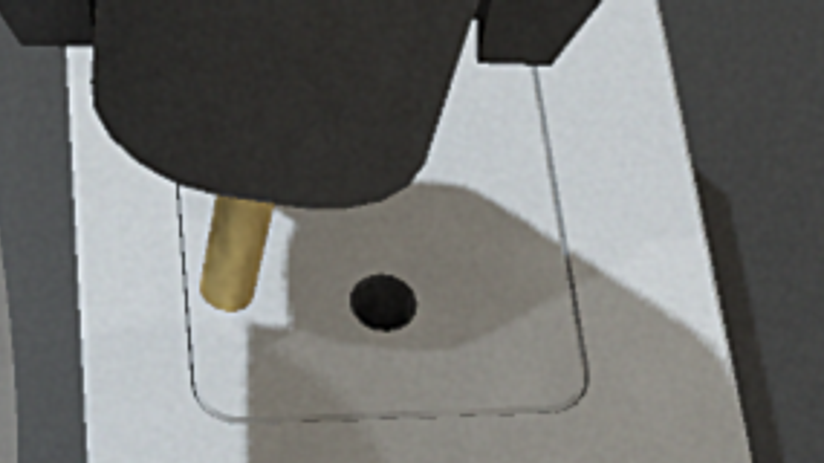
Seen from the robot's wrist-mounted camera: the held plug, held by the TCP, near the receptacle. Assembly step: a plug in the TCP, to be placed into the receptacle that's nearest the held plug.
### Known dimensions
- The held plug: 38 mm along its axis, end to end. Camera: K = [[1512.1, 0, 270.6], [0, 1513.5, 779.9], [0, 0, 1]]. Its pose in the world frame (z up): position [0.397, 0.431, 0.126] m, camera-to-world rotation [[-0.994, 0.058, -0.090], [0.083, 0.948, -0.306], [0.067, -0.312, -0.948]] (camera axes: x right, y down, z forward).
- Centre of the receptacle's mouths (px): (371, 207)
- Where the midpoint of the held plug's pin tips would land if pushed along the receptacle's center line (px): (227, 241)

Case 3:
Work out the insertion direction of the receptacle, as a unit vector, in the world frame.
[0.00, 0.00, -1.00]
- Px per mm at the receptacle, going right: 11.8

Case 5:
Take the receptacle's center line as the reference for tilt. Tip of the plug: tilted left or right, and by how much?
Left by 5.2°

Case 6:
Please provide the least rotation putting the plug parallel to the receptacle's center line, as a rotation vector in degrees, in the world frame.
[-9, 7, 0]

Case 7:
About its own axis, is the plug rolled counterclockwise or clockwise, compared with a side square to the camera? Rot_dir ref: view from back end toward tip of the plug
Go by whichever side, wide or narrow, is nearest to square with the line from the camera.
Counterclockwise
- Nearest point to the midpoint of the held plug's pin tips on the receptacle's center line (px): (377, 175)

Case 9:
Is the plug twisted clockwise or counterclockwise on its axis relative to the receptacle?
Clockwise

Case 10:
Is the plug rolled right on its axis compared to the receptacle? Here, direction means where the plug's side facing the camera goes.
No

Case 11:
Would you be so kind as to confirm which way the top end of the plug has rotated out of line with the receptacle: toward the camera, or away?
Away

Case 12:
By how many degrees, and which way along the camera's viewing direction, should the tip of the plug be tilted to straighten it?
9.9° away from the camera
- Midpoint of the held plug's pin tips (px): (229, 209)

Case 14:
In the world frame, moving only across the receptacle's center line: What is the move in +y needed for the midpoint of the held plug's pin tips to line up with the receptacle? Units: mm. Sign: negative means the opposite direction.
-3
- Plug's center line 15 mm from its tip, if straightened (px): (238, 69)

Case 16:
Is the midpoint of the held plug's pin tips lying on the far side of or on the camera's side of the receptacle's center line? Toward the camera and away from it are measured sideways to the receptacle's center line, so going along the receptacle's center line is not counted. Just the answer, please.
Camera's side

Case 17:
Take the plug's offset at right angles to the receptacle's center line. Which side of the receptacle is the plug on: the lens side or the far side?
the lens side
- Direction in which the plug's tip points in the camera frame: [-0.18, 0.46, 0.87]
